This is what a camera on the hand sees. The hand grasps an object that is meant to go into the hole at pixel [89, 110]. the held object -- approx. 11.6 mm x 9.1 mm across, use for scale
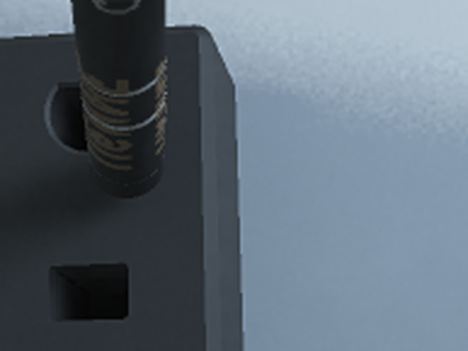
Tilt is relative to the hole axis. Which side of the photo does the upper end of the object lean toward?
The right.
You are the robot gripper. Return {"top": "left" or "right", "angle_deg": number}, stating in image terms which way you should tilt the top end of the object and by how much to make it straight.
{"top": "left", "angle_deg": 10}
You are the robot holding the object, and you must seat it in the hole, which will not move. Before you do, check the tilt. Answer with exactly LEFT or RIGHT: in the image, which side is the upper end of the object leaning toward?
RIGHT
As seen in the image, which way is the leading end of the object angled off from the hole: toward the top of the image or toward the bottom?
bottom
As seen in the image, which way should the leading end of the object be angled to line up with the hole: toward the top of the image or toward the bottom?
top
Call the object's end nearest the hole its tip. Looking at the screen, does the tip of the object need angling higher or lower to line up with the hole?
Higher
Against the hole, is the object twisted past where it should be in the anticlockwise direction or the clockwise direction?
anticlockwise
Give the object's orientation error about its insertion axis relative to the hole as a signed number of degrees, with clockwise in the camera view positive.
-11°
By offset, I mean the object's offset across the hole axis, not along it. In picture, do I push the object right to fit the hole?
No
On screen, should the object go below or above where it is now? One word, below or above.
above
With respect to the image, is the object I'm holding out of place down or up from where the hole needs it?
down
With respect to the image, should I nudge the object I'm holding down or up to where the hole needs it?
up
